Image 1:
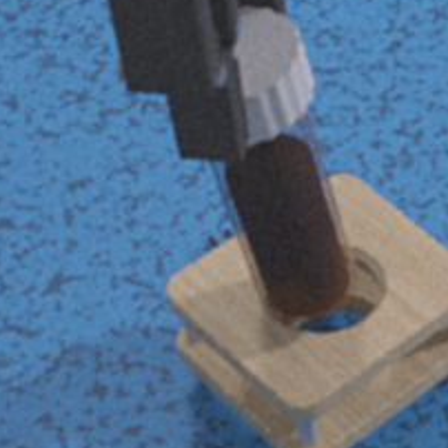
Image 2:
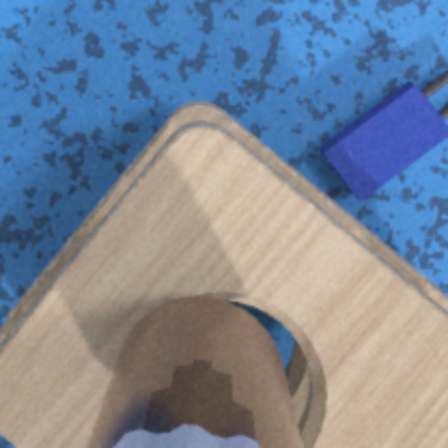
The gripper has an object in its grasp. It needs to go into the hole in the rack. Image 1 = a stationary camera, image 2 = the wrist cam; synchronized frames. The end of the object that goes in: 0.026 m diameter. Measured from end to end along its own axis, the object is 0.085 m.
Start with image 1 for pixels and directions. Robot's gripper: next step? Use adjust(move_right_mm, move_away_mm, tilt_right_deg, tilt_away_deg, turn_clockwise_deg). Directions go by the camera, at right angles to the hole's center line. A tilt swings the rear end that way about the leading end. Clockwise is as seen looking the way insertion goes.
adjust(4.3, 2.7, 8, 0, 0)
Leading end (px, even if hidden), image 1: (309,287)
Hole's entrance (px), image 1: (326,287)
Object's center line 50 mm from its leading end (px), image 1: (265,157)
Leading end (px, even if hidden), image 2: (199,383)
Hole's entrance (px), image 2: (224,394)
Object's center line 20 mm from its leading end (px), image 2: (197,426)
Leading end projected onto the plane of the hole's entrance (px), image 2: (199,372)
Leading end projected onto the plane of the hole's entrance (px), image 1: (310,297)
